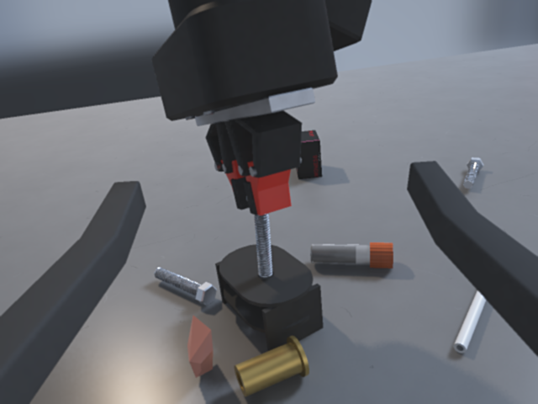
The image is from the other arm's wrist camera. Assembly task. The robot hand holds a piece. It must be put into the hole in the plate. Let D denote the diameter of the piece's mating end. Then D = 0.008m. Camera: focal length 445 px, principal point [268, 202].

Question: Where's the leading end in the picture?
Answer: [265, 273]
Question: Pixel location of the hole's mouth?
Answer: [265, 274]
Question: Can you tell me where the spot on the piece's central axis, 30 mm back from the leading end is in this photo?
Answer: [262, 225]
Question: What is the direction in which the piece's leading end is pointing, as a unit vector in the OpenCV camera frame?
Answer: [0.05, 0.91, 0.41]
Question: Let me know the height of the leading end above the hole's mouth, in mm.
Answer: 1.9 mm
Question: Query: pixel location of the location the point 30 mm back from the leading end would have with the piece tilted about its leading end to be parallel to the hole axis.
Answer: [259, 226]
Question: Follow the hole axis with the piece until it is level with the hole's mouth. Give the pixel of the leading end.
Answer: [265, 276]
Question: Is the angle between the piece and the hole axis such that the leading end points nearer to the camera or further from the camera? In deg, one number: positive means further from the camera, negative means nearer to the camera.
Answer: -1
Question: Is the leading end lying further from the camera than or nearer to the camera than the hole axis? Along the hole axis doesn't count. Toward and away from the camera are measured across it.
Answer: Nearer
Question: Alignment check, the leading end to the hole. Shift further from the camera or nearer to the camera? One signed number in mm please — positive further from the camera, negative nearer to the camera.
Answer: 2.2
